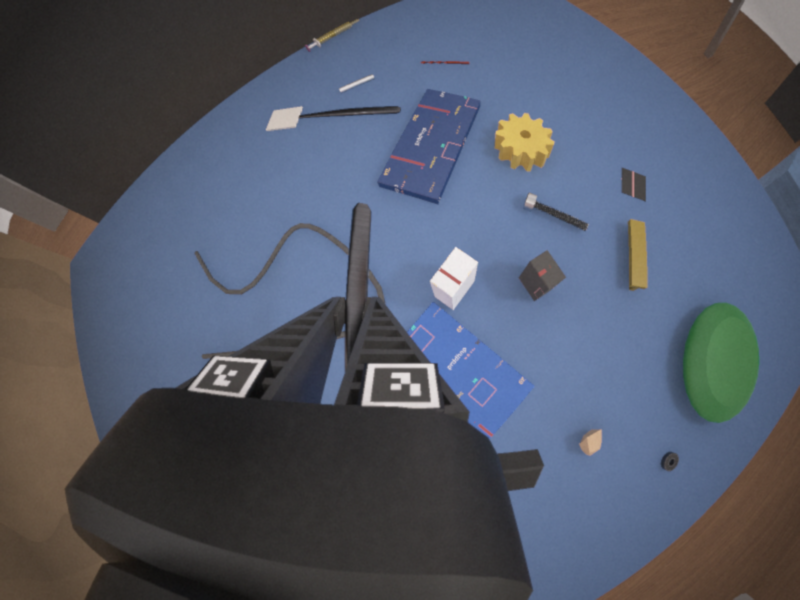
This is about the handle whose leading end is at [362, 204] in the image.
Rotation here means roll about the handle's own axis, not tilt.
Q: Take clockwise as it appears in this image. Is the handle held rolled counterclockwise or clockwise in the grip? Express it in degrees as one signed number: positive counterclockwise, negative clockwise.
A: -21
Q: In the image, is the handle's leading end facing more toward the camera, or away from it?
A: away
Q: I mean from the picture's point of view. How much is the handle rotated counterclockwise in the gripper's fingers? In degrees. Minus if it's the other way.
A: -21
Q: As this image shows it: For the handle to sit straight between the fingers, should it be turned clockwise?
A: no
